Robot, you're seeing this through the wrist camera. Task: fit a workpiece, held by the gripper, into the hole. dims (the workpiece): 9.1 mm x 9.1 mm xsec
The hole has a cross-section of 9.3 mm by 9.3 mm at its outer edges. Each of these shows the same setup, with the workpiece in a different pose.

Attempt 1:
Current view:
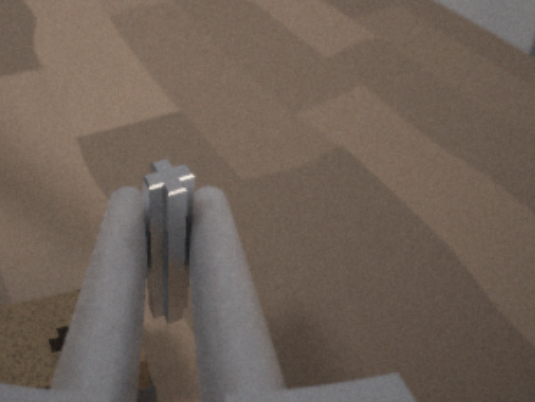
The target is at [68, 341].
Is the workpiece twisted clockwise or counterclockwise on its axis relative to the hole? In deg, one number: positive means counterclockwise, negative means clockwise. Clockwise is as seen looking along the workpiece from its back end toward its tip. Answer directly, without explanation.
+1

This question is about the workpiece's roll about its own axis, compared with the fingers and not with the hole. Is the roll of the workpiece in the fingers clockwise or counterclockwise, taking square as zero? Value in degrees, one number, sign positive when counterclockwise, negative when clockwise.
+22

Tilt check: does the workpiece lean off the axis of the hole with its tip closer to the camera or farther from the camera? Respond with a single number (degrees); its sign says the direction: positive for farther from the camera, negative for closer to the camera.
0

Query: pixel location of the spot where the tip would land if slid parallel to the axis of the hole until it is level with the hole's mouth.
[168, 308]

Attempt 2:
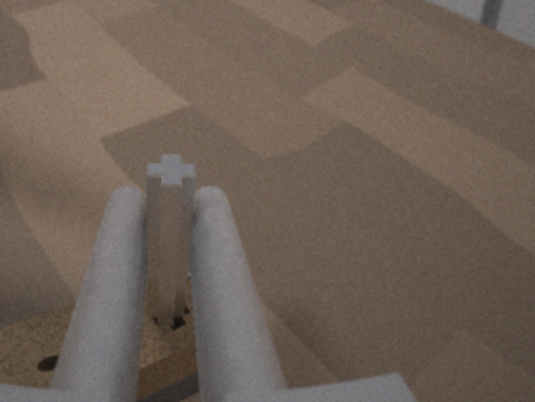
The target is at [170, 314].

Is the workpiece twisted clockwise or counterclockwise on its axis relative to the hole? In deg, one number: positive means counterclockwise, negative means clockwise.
-29

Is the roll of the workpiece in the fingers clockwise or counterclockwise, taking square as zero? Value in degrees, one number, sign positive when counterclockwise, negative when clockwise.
0

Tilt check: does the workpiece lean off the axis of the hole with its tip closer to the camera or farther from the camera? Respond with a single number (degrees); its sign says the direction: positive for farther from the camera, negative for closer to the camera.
-1

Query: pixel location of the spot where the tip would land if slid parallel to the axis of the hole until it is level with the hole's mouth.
[165, 314]

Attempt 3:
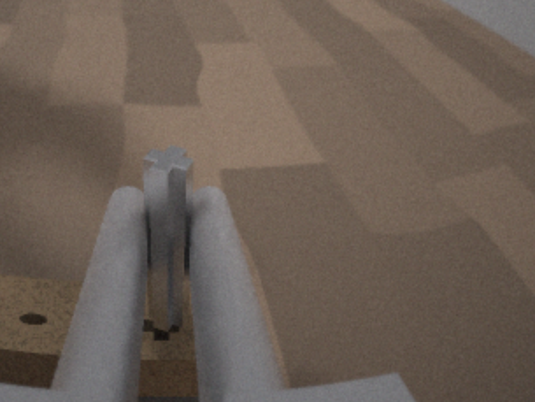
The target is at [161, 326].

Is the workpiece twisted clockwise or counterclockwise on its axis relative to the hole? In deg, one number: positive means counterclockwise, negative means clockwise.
-25

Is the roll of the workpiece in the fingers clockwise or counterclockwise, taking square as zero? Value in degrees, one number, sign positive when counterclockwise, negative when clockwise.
-25

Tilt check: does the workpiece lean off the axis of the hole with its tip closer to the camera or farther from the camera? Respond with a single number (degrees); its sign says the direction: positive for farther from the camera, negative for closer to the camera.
0

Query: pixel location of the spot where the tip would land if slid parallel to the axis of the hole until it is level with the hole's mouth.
[168, 324]

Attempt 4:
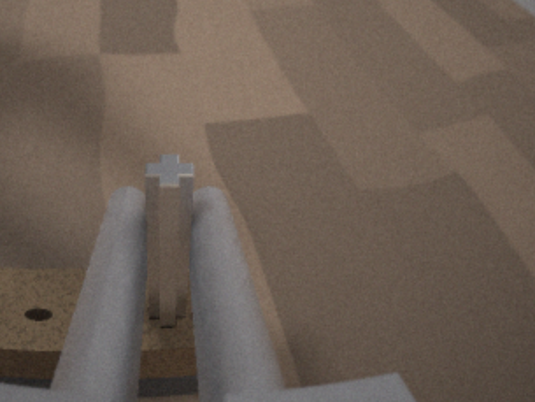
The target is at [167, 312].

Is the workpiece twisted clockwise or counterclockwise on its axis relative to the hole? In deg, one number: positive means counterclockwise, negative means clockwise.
-4

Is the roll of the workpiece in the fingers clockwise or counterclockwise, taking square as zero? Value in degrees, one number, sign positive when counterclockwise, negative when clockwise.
0

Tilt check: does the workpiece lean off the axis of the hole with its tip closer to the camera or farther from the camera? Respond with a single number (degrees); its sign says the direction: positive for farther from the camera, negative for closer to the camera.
-3

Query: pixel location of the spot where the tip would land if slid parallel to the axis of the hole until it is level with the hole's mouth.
[167, 312]

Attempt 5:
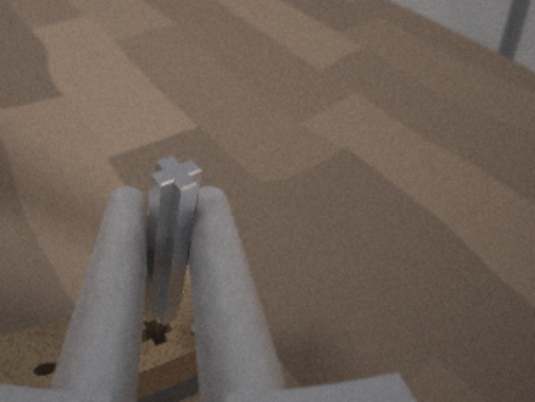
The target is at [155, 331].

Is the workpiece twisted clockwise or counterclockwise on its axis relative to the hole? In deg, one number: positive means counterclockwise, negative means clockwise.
+5

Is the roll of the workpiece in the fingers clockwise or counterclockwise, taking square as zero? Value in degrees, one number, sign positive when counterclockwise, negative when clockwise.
+31

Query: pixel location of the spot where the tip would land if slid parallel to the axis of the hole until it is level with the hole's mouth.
[162, 342]
